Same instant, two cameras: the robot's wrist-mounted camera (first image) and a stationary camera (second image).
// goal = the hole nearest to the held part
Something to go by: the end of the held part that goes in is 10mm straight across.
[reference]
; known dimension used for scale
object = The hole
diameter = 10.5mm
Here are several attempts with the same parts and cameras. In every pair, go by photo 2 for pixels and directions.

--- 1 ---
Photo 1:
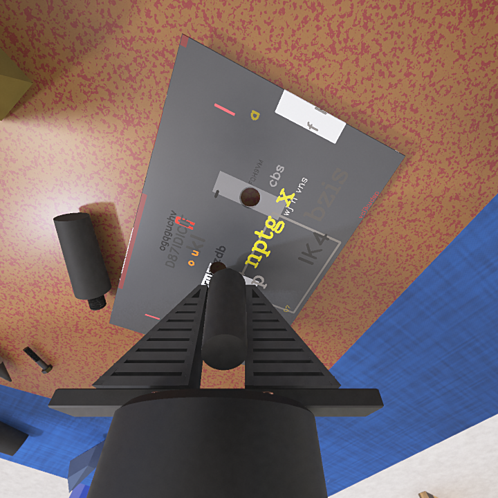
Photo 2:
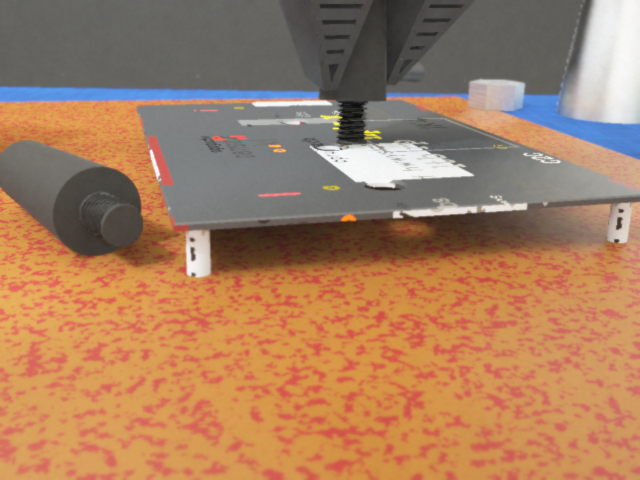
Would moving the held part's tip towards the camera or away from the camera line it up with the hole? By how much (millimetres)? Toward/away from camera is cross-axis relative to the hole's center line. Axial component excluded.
Towards, 1.6 mm
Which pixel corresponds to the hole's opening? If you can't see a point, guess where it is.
(330, 147)
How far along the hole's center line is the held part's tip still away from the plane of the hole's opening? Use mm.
1.1 mm

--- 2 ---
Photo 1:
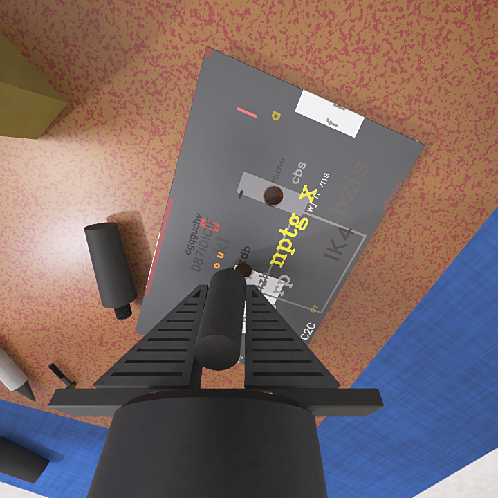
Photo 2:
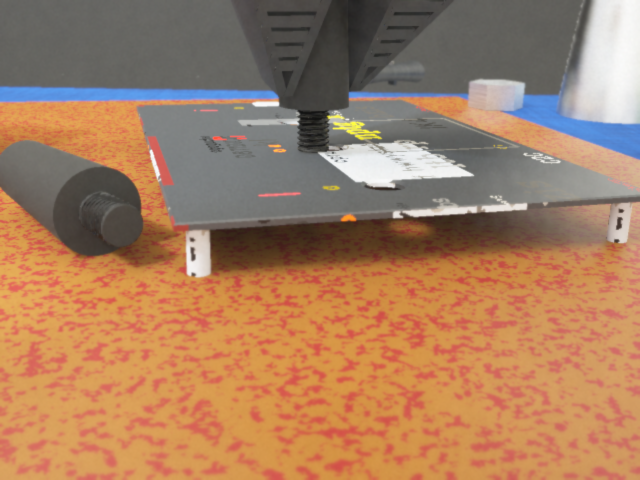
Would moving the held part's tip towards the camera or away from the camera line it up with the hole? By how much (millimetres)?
Away, 6.7 mm
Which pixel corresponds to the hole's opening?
(330, 147)
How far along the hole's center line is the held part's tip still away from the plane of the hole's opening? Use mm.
0.4 mm
